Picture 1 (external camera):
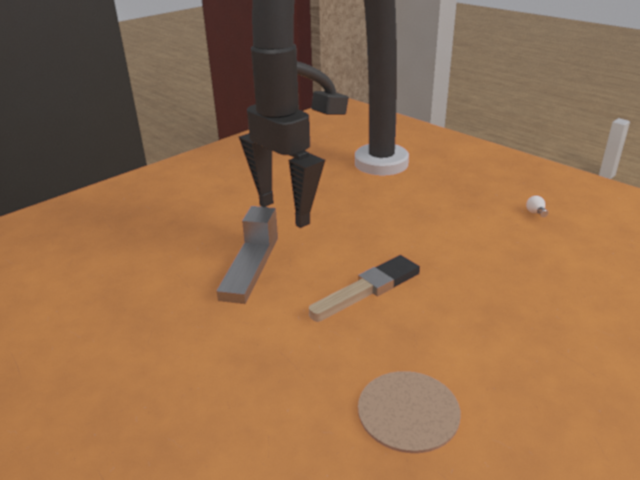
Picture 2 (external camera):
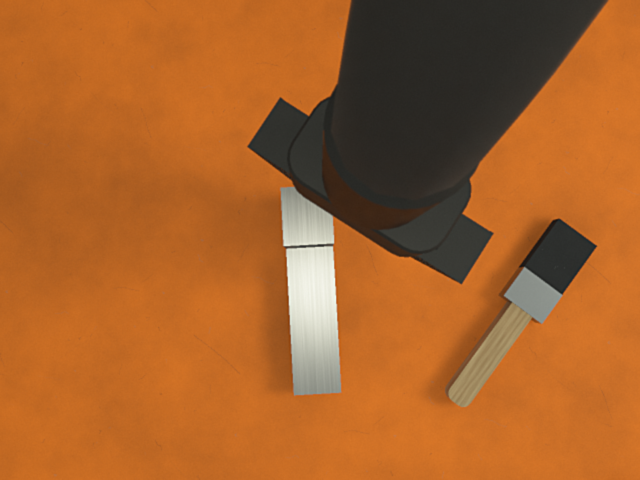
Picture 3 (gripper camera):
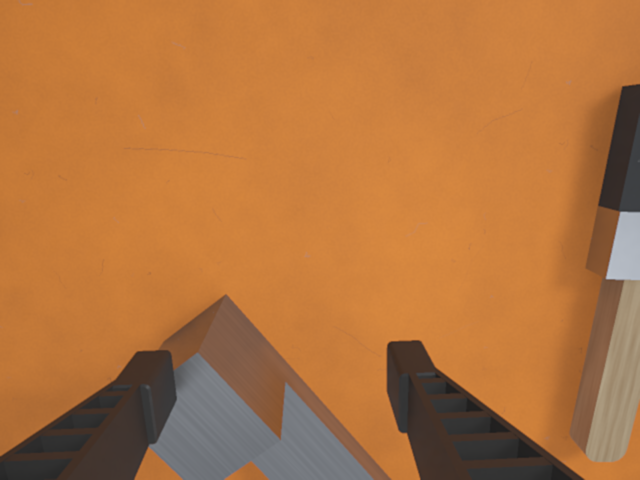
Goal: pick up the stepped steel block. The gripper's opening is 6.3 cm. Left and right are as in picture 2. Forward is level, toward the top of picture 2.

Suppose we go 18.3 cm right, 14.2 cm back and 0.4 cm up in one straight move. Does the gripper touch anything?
No
